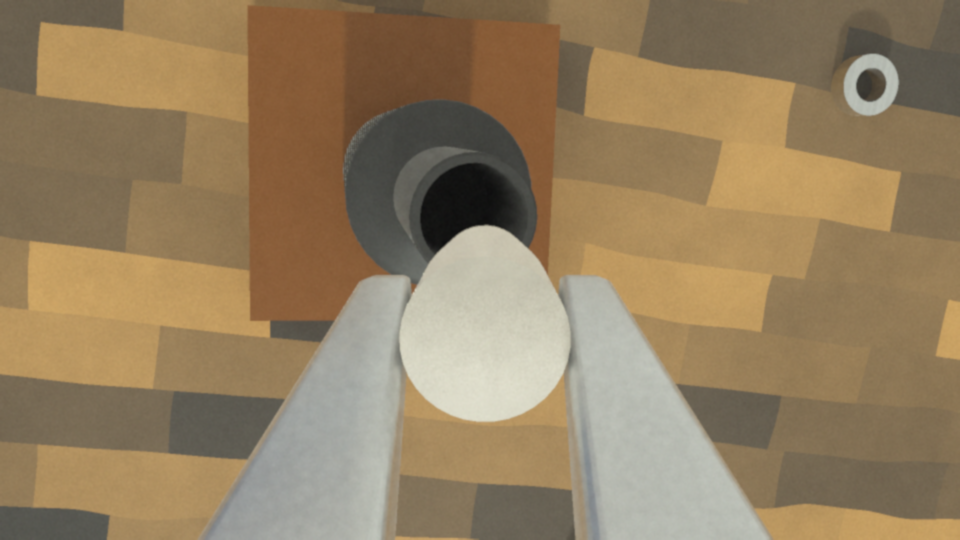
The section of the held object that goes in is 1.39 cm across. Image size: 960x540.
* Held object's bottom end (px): [484, 269]
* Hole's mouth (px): [474, 217]
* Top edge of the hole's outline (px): [474, 162]
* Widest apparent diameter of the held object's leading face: 89 px
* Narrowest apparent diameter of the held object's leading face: 87 px
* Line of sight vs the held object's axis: 11°
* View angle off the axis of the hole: 11°
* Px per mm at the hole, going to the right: 7.3
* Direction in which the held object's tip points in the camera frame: [0.00, -0.18, 0.98]

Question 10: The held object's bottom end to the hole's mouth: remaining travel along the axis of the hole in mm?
Hard to tell from nearly end-on: probably 3 to 15 mm. A side view would settle it.
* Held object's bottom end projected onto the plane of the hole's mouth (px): [472, 257]
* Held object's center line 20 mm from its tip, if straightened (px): [519, 303]

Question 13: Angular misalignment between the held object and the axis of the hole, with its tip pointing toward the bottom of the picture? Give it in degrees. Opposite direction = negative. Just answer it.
-1

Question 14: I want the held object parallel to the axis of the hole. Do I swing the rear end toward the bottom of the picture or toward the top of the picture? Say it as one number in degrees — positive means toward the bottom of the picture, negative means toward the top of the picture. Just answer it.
-1

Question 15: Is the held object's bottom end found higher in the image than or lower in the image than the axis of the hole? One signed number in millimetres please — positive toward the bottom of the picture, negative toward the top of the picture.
5.4

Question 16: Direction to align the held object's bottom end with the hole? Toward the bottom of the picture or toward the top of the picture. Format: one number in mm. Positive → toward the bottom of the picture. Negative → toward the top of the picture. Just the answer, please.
-5.4

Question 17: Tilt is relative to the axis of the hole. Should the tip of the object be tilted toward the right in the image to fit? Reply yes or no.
no

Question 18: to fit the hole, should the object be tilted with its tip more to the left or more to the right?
left
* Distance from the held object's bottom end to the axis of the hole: 5.4 mm
